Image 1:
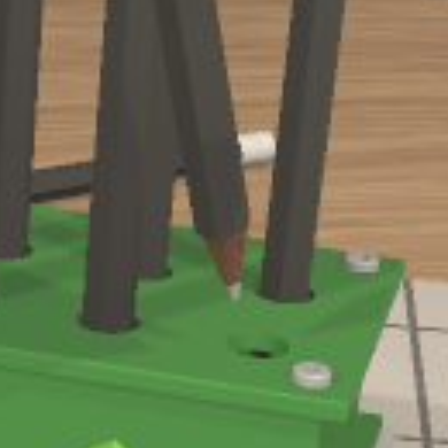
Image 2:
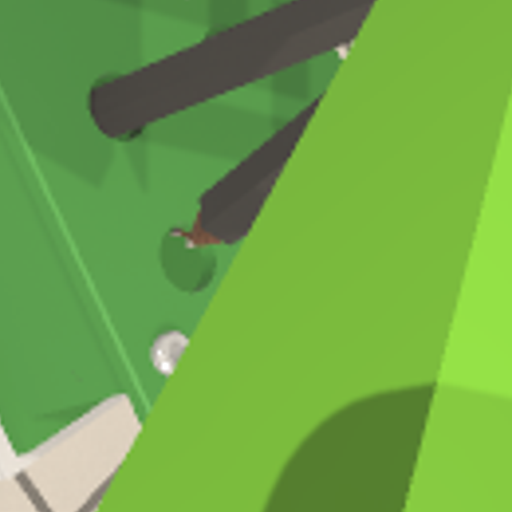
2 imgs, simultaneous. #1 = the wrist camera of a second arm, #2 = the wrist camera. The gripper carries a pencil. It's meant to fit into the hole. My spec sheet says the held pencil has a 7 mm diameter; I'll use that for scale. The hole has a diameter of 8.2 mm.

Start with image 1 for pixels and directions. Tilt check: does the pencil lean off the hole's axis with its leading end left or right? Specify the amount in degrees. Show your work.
Leading end at (235, 299)
30 mm back along its center line: (196, 70)
If it were straight, that would be at (262, 54)
The difference has a component of 62.8 px left
At about 8.73 px/mm, that's 62.8 / 8.73 = 7.2 mm
Its rear end leans asin(7.2 / 30) = 14° that way, so its leading end points right
Answer: 14° right
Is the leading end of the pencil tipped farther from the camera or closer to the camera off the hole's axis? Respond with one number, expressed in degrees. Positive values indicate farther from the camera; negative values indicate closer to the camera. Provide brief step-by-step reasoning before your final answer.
If it were straight, the pencil would be seen about 69° from end-on
It's seen about 61° from end-on
Its rear end leans 69 - 61 = 8° closer to the camera, so its leading end points farther from the camera
Answer: 8
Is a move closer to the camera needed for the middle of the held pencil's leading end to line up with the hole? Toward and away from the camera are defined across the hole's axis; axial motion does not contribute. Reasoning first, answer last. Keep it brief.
Image 1: leading end at (235, 299), hole at (257, 344)
Image 2: leading end at (189, 244), hole at (188, 257)
Let g be the gap along the axis, d the offset away from image 1's camera, and s the offset to the right in image 1
s ≈ -3.3 mm
In image 1 it looks 5.2 mm out along the axis: 0.93 g + 0.38 d = 5.2
In image 2 it looks 0.5 mm out along the axis: 0.66 g + 0.71 d + 0.25 s = 0.5
Solving: g = 7.8 mm, d = -5.4 mm
Answer: no
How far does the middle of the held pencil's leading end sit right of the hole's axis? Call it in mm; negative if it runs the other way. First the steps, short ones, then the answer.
Leading end at (235, 299), hole at (257, 344)
Gap along the axis ≈ 7.8 mm
Pushed straight in, it lands at (228, 358)
Its miss has a component of 26.5 px left
Scale that way ≈ 8.07 px/mm
Offset = 26.5 / 8.07 = 3.3 mm
Answer: -3.3
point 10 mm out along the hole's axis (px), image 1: (266, 269)
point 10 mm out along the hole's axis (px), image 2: (245, 238)
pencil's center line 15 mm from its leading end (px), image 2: (247, 197)
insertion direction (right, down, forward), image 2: [-0.78, 0.31, 0.55]
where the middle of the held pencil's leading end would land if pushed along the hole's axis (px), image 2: (144, 259)
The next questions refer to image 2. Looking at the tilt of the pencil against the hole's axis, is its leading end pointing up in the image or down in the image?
down
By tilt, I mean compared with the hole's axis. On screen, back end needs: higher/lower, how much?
Lower, 10°
